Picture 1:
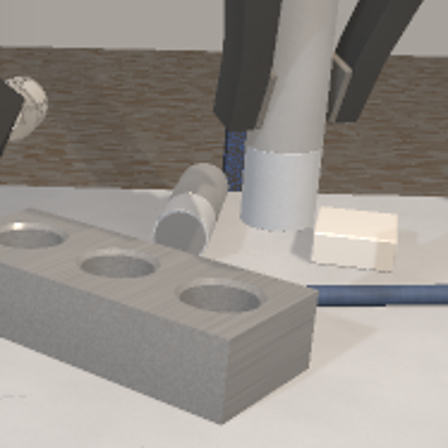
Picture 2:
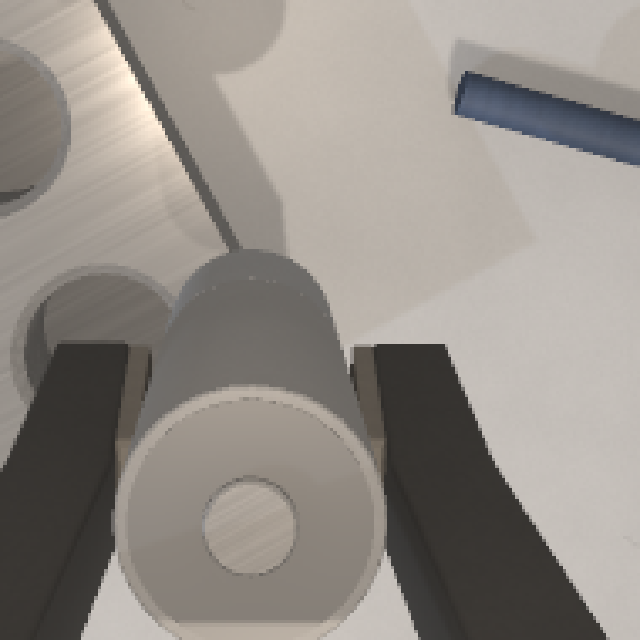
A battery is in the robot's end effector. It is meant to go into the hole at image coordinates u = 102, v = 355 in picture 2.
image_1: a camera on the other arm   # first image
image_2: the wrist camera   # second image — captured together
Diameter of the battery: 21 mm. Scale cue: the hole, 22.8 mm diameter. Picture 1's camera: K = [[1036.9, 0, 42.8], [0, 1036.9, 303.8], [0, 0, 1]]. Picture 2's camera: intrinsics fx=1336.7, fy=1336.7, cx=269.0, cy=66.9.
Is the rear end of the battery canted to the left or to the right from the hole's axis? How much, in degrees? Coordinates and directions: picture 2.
Left, 1°

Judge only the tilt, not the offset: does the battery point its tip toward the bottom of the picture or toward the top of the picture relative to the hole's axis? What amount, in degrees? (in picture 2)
0°

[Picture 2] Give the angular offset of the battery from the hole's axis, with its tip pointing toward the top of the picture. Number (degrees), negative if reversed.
0

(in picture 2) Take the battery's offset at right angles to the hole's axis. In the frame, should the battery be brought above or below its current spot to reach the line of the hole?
Below

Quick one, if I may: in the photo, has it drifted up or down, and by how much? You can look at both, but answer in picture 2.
Up, 7.3 mm
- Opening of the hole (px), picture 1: (220, 294)
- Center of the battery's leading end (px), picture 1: (276, 221)
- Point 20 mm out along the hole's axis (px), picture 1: (226, 227)
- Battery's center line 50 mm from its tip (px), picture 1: (293, 43)
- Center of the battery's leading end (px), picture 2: (251, 330)
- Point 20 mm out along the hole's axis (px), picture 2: (86, 393)
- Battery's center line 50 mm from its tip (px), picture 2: (250, 445)
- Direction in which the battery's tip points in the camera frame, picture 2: [-0.01, -0.01, 1.00]
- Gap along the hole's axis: 17.4 mm
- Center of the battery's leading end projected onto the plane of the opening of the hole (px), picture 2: (250, 303)
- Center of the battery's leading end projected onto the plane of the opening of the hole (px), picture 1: (270, 277)

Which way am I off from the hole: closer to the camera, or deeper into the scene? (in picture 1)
Deeper into the scene.

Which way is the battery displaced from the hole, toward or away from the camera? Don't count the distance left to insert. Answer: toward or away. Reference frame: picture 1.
away
